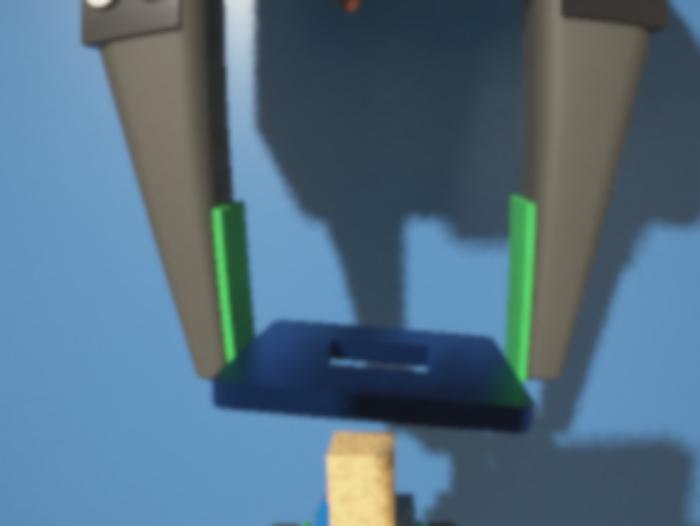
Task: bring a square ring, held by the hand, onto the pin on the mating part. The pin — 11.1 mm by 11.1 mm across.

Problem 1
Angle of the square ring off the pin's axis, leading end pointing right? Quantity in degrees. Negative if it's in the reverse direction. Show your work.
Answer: Leading end at (377, 377)
10 mm back along its center line: (381, 321)
If it were straight, that would be at (376, 321)
The difference has a component of 5.1 px right
At about 5.78 px/mm, that's 5.1 / 5.78 = 0.9 mm
Its back end leans asin(0.9 / 10) = 5° that way, so its leading end points left
=> -5
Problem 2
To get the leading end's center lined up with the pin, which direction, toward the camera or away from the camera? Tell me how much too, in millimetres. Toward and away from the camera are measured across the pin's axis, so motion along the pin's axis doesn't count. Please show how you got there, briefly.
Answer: Leading end at (377, 377), pin at (362, 443)
Gap along the axis ≈ 10.8 mm
Pushed straight on, it lands at (378, 433)
Its miss has a component of 9.9 px away from the camera
Scale that way ≈ 2.09 px/mm
Offset = 9.9 / 2.09 = 4.7 mm
=> Toward, 4.7 mm
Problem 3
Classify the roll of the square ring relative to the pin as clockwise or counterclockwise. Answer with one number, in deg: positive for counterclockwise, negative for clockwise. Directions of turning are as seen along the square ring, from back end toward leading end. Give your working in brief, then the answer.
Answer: Across its leading end, its midline runs from (248, 366) to (507, 387)
Matched to the pin, that would run from (248, 366) to (507, 387)
So it's rolled about 0°
=> 0
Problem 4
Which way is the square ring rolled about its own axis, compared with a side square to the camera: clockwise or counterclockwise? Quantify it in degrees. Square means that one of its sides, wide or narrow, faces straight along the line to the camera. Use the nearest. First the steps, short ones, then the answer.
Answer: Across its leading end, its midline runs from (248, 366) to (507, 387)
Square to the camera, that would run from (247, 367) to (506, 386)
So it's rolled about 1° clockwise
=> Clockwise, 1°
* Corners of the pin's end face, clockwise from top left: (334, 432), (394, 432), (393, 456), (327, 456)
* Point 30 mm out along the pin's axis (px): (358, 271)
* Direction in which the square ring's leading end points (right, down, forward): [-0.07, 0.95, 0.29]
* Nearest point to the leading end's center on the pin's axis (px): (361, 385)
